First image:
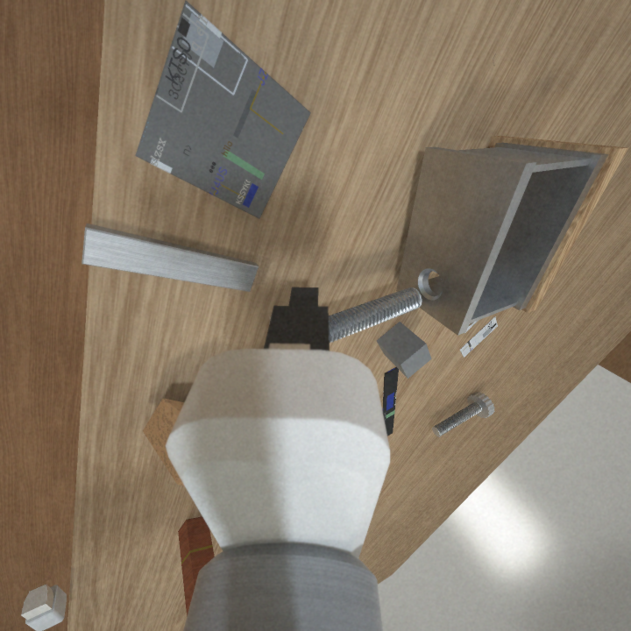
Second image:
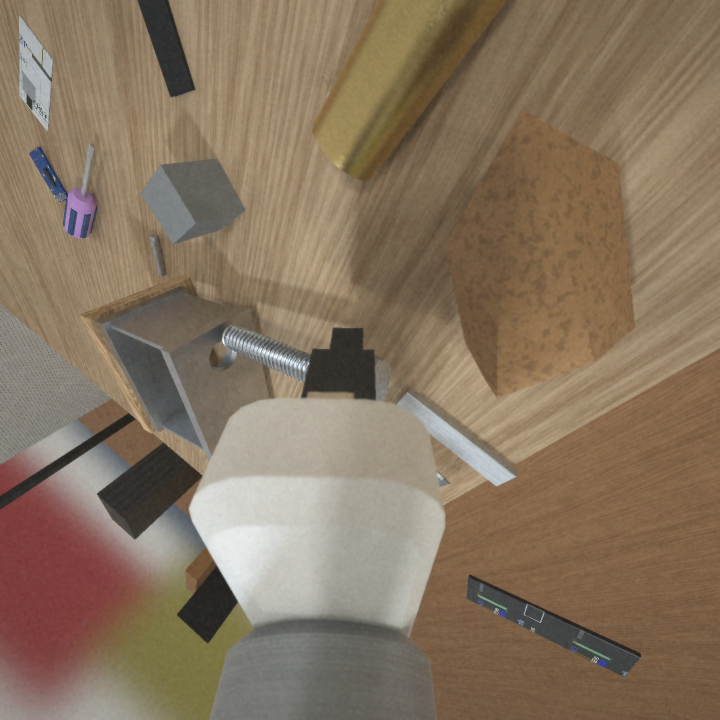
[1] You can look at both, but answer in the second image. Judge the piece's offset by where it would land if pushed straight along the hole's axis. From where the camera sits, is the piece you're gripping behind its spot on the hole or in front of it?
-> In front

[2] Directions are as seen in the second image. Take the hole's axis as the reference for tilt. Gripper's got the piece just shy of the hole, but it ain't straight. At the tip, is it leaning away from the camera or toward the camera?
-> Away

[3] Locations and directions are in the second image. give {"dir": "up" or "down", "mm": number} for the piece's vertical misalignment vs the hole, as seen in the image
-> {"dir": "up", "mm": 13.0}

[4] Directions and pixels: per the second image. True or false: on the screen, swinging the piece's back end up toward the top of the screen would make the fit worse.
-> False

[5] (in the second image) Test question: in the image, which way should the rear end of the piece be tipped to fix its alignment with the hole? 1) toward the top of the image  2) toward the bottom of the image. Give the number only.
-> 1
